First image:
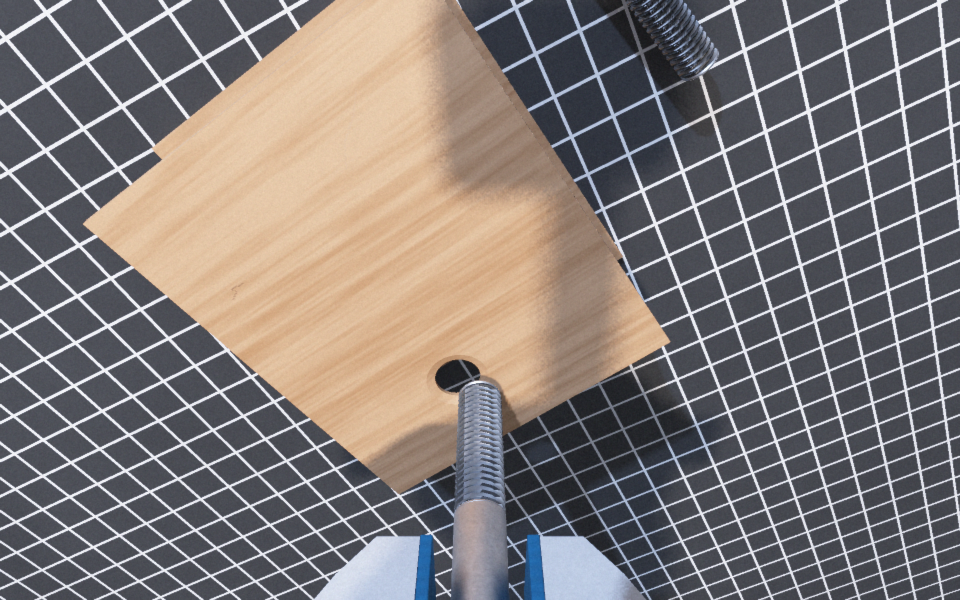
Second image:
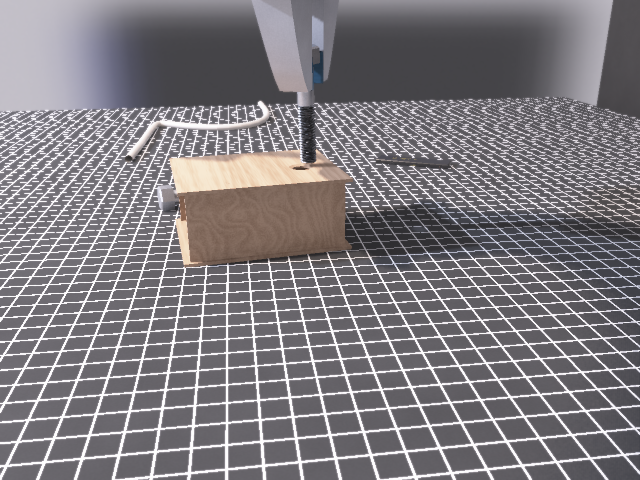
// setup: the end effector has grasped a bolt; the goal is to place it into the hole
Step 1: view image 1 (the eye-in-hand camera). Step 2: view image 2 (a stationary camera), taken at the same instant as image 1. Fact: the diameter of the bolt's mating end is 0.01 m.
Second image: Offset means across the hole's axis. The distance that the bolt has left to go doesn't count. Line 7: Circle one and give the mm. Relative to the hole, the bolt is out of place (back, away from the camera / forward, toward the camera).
Back, away from the camera, 3.5 mm

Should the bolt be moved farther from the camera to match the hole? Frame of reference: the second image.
No

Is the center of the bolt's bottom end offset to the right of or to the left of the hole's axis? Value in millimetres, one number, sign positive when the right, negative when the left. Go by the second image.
4.4

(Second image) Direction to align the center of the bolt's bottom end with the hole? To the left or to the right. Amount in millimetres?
Left, 4.4 mm

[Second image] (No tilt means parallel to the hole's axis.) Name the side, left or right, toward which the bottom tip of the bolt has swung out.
right

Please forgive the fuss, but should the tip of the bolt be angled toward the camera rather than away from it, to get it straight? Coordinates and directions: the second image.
Yes
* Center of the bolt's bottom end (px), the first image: [480, 395]
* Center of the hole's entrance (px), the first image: [458, 380]
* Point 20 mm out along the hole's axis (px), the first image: [464, 442]
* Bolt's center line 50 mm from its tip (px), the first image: [480, 593]
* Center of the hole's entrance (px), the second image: [301, 166]
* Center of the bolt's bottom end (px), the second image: [308, 161]
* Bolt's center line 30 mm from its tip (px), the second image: [306, 111]
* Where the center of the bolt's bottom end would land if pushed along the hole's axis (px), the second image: [308, 165]
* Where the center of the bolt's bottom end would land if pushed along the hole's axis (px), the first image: [479, 388]
